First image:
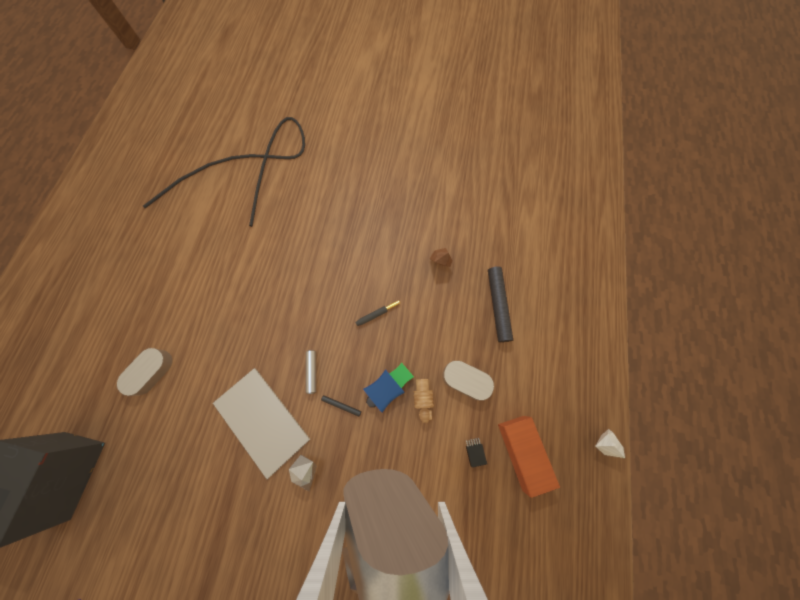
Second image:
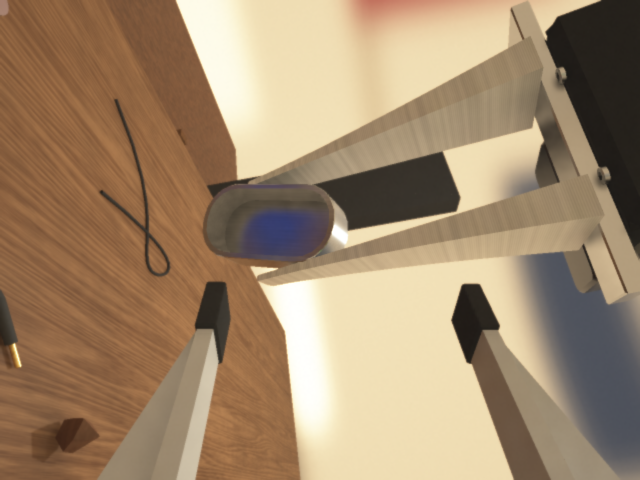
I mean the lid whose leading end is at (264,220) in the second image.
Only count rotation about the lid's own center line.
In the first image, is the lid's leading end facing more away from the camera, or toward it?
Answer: Away

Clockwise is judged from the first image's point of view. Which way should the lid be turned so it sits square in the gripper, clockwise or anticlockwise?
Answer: Clockwise

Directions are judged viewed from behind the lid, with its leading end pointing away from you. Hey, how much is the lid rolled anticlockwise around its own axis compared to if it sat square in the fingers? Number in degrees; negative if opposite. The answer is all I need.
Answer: 18

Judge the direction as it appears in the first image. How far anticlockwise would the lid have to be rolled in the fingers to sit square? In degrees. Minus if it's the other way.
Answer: -18

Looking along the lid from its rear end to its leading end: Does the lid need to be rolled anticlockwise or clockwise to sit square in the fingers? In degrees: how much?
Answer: Clockwise, 18 degrees
